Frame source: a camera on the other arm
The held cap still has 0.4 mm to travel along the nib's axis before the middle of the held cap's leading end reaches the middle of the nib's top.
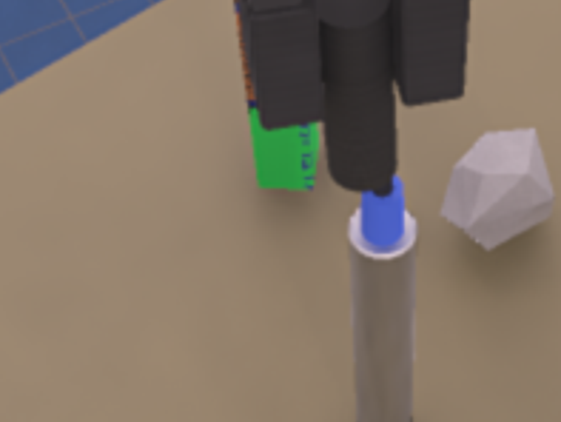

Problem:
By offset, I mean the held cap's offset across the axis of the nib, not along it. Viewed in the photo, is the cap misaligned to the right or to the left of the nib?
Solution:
Left

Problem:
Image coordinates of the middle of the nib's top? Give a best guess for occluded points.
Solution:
(382, 159)

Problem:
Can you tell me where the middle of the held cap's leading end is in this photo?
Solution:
(362, 164)

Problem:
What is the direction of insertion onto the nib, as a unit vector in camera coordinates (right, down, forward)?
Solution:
[0.03, 0.54, 0.84]

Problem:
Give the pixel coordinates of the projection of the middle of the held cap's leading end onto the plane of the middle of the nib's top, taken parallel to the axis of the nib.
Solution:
(362, 165)

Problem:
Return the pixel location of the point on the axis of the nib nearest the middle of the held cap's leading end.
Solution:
(382, 158)

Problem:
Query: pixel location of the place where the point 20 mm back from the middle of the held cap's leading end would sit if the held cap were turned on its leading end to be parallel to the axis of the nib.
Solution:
(360, 97)
